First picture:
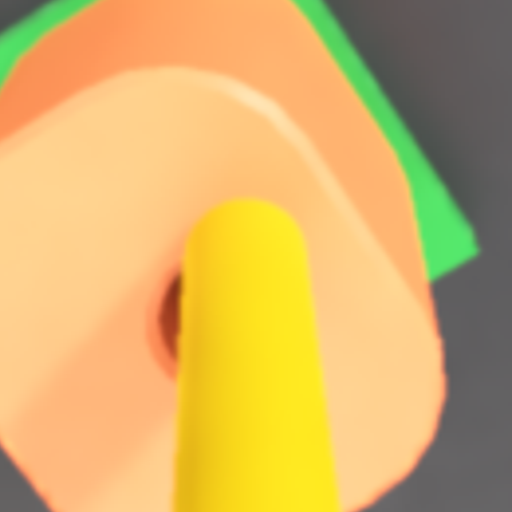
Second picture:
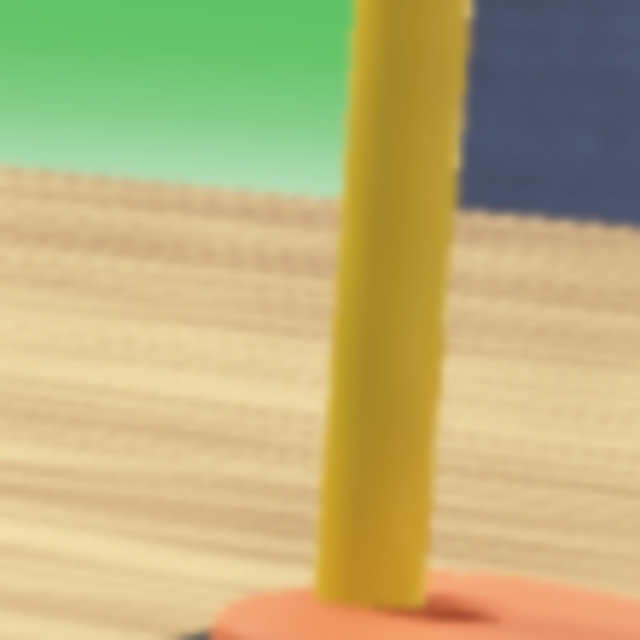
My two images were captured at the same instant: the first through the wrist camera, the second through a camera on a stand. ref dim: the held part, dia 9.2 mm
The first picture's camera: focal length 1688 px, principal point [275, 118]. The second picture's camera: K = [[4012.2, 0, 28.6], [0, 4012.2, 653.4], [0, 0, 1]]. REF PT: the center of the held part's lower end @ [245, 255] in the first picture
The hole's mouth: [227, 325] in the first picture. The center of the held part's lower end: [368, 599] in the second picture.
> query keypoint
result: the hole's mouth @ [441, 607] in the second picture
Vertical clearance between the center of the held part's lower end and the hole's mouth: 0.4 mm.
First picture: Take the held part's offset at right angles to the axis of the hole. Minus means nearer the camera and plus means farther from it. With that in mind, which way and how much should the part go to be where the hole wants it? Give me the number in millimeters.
+6.0 mm
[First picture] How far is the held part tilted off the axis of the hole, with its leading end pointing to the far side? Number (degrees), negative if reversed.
-1
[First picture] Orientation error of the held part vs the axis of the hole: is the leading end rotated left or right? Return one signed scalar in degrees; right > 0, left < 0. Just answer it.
-2
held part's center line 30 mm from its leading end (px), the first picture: [253, 450]
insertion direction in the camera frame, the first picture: [0.01, -0.29, 0.96]
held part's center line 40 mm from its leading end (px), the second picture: [405, 109]
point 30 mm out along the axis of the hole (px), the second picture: [471, 243]
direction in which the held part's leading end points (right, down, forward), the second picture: [-0.06, 0.99, 0.16]
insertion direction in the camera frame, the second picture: [-0.06, 0.98, 0.20]
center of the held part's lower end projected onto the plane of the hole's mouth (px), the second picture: [368, 603]
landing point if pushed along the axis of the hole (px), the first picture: [245, 254]
